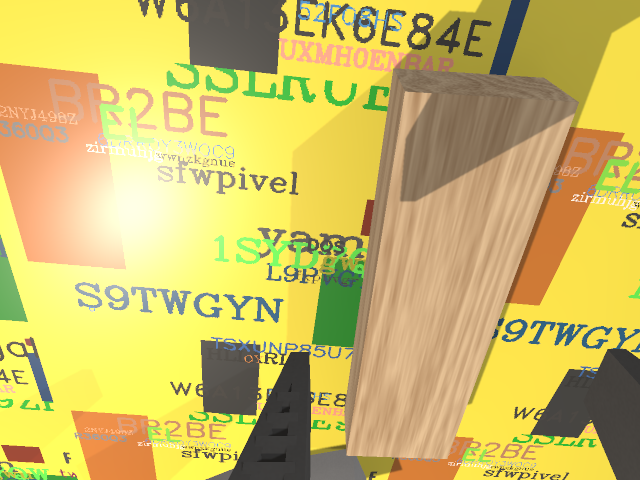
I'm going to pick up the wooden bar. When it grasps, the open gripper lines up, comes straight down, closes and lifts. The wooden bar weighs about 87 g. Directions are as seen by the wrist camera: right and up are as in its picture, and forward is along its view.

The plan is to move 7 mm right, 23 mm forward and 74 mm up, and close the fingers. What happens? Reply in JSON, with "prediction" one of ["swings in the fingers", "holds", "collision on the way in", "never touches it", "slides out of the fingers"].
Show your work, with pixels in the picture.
Open fingertips: (339, 78) and (572, 75)
Their height above the table: 6 mm
Way in: clear.
The fingers overlap it by 15 mm from their tips.
Width at the pads: 43 mm
Once gripped, the pads press on it head-on.
Weight: about 87 g
Center of mass: (425, 304), 75 mm horizontally from the middle of where it's gripped
The pads can hold that.
Answer: {"prediction": "holds"}

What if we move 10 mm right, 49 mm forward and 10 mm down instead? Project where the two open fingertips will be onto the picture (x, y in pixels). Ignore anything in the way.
(345, 366) and (539, 364)

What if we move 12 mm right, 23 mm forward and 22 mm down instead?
(356, 434) and (590, 432)
